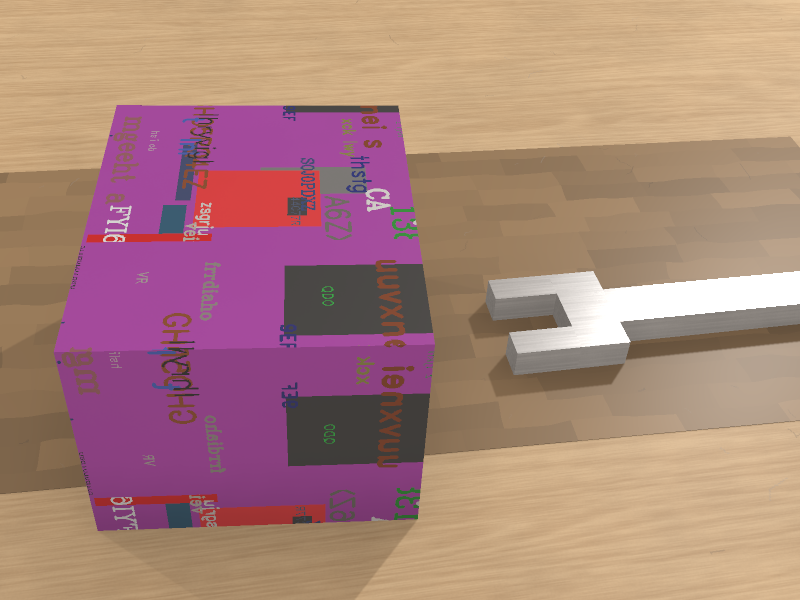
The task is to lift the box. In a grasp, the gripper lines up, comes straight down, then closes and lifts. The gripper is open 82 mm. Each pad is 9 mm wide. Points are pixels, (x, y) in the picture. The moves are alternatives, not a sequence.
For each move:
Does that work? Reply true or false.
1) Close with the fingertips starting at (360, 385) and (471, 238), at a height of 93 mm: false
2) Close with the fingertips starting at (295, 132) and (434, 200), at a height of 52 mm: false
